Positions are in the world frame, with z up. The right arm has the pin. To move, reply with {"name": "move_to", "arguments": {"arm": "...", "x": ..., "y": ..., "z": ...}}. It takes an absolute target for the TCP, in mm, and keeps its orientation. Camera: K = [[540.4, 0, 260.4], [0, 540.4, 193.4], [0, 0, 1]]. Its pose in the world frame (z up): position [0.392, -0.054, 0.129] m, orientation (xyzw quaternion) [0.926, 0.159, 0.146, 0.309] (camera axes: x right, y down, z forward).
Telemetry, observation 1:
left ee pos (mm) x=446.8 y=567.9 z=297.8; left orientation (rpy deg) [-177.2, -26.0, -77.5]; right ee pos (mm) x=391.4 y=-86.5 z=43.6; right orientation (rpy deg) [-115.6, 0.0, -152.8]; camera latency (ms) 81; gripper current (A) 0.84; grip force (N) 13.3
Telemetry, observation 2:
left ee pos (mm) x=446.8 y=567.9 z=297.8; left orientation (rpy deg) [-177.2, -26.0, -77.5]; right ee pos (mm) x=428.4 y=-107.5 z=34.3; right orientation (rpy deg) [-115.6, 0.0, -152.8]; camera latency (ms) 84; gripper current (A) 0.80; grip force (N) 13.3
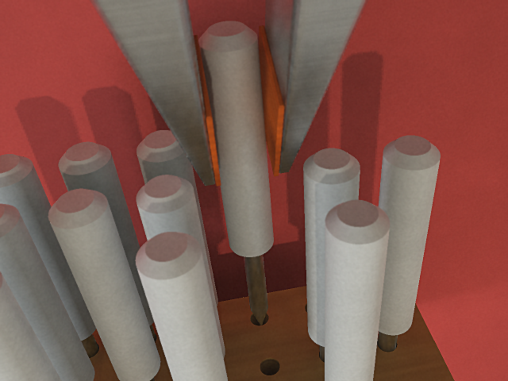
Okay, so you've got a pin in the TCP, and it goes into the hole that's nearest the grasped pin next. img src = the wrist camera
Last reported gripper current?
0.80 A
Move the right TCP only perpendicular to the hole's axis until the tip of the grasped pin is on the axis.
{"name": "move_to", "arguments": {"arm": "right", "x": 428.3, "y": -107.5, "z": 31.2}}
